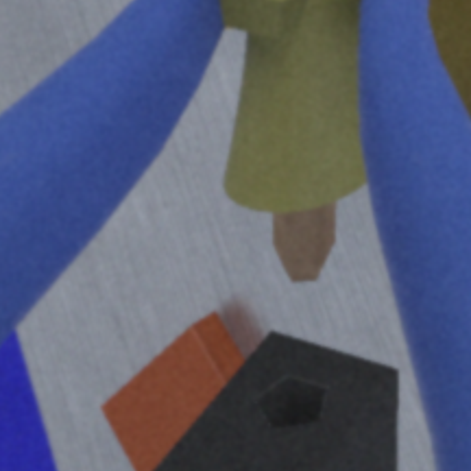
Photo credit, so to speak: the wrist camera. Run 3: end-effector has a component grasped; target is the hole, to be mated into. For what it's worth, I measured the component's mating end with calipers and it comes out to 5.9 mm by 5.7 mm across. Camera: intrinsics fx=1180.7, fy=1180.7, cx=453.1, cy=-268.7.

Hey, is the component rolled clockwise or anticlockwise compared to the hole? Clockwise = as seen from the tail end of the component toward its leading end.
clockwise

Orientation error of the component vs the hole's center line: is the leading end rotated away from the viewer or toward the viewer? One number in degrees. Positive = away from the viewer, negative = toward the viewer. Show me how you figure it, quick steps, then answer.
If it were straight, the component would be seen about 56° from end-on
It's seen about 58° from end-on
Its tail end leans 58 - 56 = 2° away from the viewer, so its leading end points toward the viewer
Final answer: -2

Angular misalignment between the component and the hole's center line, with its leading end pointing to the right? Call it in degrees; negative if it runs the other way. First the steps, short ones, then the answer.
Leading end at (303, 272)
20 mm back along its center line: (308, 69)
If it were straight, that would be at (301, 74)
The difference has a component of 7.3 px to the right
At about 10.97 px/mm, that's 7.3 / 10.97 = 0.7 mm
Its tail end leans asin(0.7 / 20) = 2° that way, so its leading end points to the left
Final answer: -2

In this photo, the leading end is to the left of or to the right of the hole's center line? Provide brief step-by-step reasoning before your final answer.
Leading end at (303, 272), hole at (292, 401)
Gap along the axis ≈ 11.9 mm
Pushed straight in, it lands at (305, 384)
Its miss has a component of 13.0 px to the right
Scale that way ≈ 10.62 px/mm
Offset = 13.0 / 10.62 = 1.2 mm
Final answer: right

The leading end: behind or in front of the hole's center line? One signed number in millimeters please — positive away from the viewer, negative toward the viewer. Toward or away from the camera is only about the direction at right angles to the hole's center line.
2.1

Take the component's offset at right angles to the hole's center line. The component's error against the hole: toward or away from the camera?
Away
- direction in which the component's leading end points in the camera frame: [-0.04, 0.99, 0.12]
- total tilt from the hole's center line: 3 degrees
